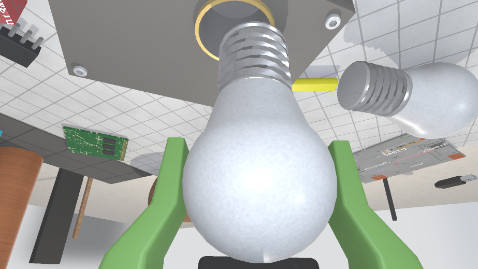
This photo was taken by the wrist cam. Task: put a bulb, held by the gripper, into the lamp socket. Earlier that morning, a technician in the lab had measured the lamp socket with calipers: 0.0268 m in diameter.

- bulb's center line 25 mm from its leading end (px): (255, 102)
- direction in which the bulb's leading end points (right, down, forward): [0.00, -0.89, 0.46]

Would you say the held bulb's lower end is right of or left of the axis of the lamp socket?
right

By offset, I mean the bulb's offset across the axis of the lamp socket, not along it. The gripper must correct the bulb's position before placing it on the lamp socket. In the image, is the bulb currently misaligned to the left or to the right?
To the right

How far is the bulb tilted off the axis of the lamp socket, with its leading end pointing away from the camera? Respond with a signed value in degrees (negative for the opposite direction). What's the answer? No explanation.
+1
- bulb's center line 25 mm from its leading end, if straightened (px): (254, 103)
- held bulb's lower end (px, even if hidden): (253, 49)

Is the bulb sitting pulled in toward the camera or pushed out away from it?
Pushed out away from the camera, 4.7 mm.

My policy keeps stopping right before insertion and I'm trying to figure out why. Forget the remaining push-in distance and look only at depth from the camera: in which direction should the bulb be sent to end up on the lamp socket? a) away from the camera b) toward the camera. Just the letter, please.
b
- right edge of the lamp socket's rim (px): (271, 34)
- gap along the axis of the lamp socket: 2.3 mm
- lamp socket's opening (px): (235, 34)

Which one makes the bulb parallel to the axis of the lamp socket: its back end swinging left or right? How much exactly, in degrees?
1° left
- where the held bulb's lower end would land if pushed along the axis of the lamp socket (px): (253, 44)
